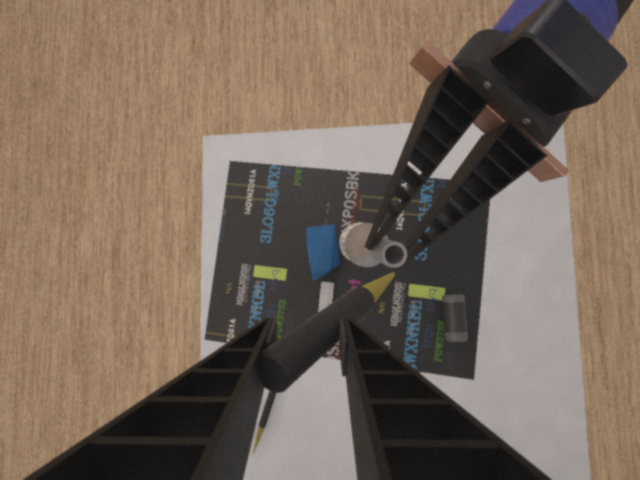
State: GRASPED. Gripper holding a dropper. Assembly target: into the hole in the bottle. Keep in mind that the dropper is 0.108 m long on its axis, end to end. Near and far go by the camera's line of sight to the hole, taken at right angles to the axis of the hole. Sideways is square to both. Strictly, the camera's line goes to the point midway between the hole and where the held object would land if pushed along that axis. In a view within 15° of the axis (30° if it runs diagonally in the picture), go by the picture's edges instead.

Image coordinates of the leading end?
[393, 274]

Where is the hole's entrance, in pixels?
[394, 254]

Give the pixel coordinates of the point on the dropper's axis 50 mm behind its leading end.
[355, 304]

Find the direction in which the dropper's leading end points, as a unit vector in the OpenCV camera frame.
[0.47, -0.19, 0.86]

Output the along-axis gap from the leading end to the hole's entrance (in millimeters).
27 mm

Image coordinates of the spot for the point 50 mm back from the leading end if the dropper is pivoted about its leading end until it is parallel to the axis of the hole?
[429, 293]

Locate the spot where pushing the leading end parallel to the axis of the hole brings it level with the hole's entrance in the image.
[380, 267]

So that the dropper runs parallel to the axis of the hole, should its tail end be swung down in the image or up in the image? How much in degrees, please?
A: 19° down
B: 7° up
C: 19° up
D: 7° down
C

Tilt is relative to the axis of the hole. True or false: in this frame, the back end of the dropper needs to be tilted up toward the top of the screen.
True

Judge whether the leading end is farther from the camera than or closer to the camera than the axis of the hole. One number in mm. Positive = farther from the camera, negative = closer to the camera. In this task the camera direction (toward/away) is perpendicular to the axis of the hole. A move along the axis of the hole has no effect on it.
-4

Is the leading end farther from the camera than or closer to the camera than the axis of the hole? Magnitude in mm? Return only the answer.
Closer, 4 mm

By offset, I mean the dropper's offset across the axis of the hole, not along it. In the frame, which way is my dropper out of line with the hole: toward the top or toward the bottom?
bottom

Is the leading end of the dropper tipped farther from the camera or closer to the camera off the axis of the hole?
Farther

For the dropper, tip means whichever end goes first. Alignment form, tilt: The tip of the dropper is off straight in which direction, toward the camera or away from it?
The tip is off straight by 28° away from the camera.
